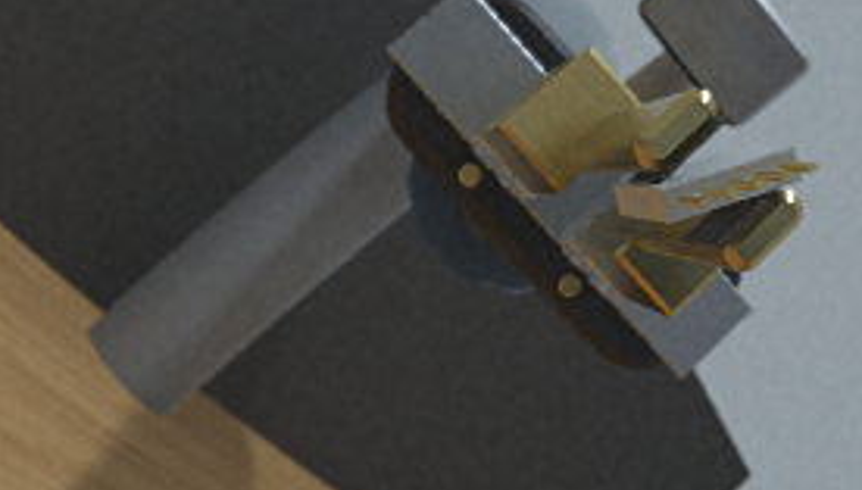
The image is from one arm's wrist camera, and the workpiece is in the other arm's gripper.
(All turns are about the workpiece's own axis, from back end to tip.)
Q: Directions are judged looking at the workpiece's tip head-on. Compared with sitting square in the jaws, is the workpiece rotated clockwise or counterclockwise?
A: Clockwise
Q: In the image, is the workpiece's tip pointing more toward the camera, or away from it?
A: Toward
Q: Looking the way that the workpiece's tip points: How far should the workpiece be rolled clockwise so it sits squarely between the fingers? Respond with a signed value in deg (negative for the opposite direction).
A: 26
